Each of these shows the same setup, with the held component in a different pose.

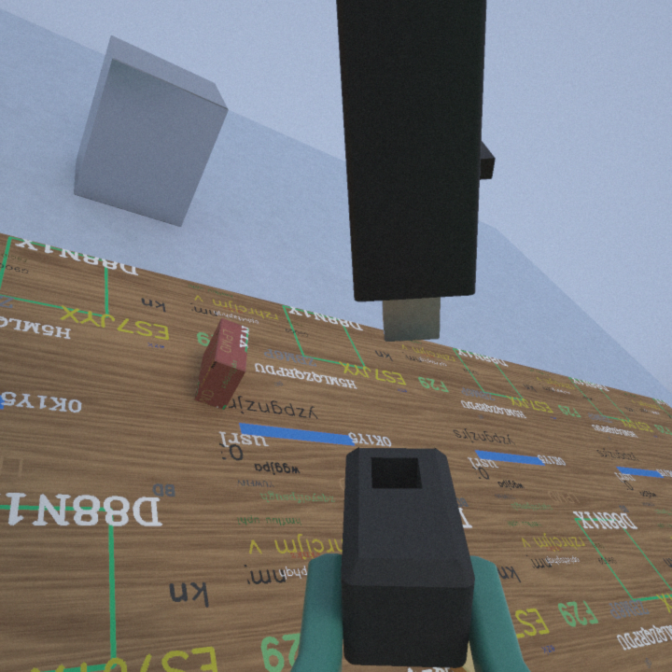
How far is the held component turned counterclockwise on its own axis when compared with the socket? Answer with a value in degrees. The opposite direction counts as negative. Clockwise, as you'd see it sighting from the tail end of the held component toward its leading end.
0
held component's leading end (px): (409, 326)
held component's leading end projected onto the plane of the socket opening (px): (405, 471)
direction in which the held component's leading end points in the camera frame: [0.09, 0.83, 0.54]
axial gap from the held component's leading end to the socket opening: 26.7 mm

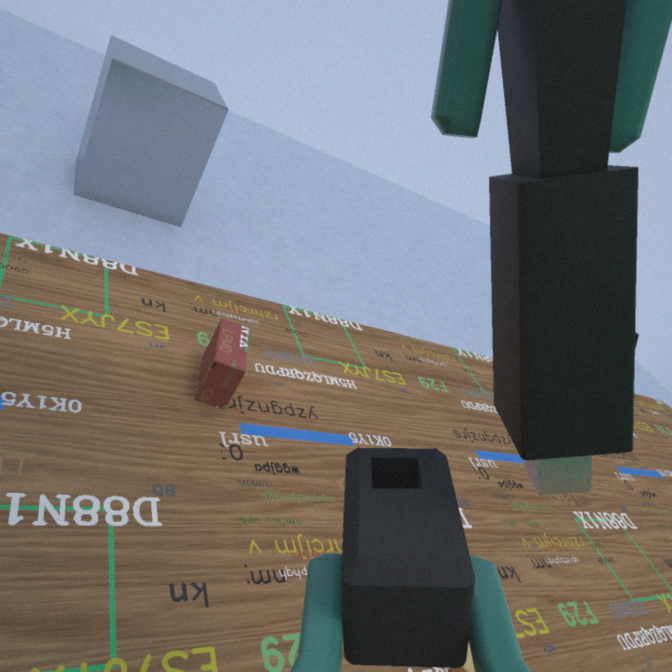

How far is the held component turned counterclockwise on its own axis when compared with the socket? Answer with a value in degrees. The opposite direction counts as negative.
0
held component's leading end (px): (556, 479)
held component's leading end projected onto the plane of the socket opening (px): (555, 484)
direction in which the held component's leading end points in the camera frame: [0.13, 0.94, 0.31]
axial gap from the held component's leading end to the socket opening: 0.9 mm

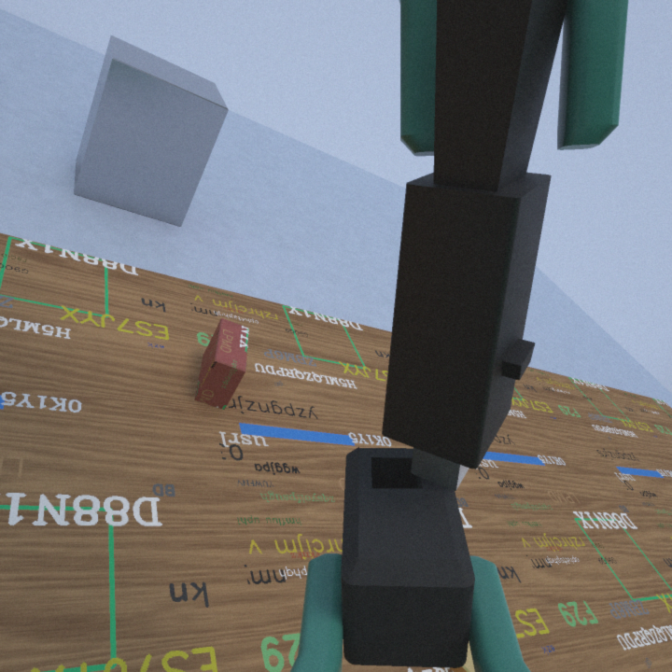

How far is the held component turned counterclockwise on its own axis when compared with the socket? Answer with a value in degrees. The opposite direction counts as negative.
-29
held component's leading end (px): (441, 469)
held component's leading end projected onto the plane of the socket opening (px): (441, 471)
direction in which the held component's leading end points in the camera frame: [-0.01, 0.89, 0.45]
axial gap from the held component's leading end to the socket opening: 0.4 mm
